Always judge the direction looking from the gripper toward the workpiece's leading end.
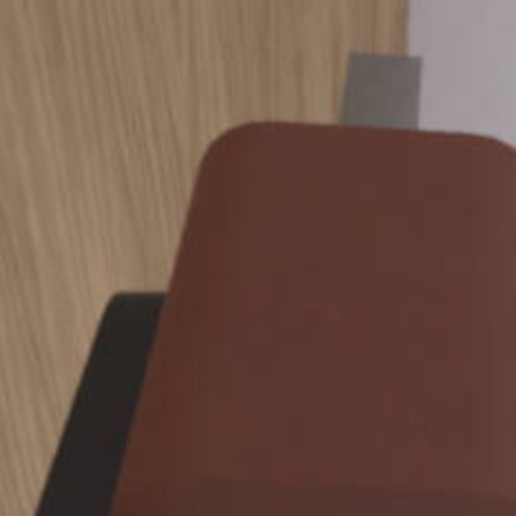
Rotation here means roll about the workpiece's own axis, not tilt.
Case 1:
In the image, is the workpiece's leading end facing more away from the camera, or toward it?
away
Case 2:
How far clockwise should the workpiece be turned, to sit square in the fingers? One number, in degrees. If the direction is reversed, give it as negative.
-4
